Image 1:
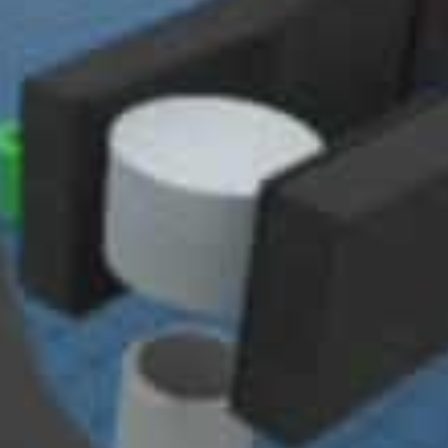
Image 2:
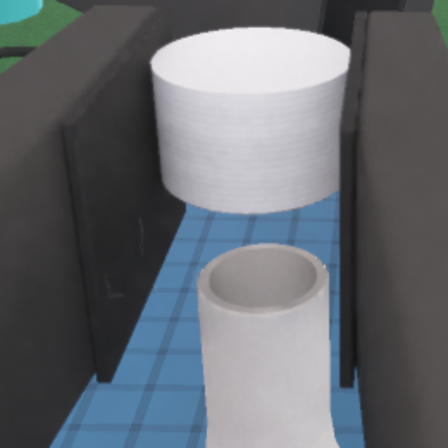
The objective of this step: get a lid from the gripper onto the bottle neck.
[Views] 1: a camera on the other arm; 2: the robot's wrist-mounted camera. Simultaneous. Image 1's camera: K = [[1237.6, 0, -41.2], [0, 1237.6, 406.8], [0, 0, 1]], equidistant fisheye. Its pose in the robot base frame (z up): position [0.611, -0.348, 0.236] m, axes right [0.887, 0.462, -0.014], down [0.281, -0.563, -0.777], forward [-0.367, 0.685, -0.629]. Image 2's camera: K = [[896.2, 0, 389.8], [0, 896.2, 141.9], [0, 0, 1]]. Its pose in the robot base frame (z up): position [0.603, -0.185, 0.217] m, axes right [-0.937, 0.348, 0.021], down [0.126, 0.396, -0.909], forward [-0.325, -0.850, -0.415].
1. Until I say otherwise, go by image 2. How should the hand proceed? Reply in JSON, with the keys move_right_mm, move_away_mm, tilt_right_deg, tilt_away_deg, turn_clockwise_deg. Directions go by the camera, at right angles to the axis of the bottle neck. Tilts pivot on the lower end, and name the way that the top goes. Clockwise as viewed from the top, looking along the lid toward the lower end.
{"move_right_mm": 0.0, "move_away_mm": 0.0, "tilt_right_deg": 0, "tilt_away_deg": 0, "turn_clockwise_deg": 0}

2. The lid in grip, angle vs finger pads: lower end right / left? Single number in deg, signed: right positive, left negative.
0
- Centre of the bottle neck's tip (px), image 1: (192, 365)
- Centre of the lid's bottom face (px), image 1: (205, 256)
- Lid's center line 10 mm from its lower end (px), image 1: (217, 153)
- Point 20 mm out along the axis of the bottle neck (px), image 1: (215, 171)
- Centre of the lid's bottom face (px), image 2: (258, 170)
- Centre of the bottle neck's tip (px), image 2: (263, 276)
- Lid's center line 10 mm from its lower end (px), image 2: (254, 68)
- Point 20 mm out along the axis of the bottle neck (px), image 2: (254, 86)
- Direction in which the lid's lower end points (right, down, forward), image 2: [-0.02, 0.91, 0.42]
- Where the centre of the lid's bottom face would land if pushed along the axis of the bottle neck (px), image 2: (263, 276)
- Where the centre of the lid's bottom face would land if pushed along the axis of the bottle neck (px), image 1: (192, 365)
